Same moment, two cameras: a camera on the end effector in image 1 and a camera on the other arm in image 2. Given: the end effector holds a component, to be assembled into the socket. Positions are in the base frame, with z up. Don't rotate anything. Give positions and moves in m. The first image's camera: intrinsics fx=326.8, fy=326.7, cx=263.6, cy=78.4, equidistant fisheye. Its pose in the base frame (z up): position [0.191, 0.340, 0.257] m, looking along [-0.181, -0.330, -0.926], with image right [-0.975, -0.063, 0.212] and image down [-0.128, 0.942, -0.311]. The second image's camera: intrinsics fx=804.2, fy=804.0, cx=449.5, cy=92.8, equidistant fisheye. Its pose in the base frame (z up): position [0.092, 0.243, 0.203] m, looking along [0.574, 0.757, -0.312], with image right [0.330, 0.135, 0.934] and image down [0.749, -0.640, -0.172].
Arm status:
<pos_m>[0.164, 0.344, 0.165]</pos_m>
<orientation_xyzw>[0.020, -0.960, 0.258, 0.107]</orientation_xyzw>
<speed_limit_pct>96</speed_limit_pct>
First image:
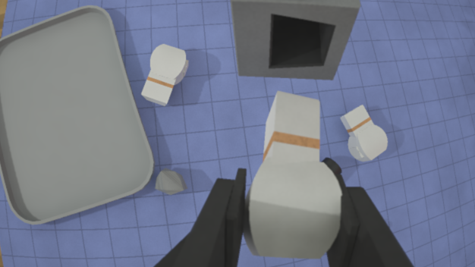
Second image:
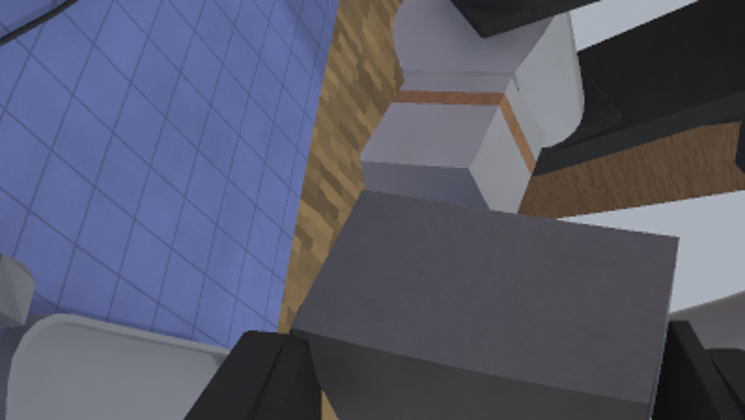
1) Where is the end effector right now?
[0.164, 0.344, 0.165]
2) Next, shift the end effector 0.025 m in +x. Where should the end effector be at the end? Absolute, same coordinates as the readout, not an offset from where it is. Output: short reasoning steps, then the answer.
Now at [0.164, 0.344, 0.165]
Move by [0.025, 0.000, 0.000]
x: 0.164 + 0.025 = 0.189
y: 0.344 + 0.000 = 0.344
z: 0.165 + 0.000 = 0.165
=> [0.189, 0.344, 0.165]
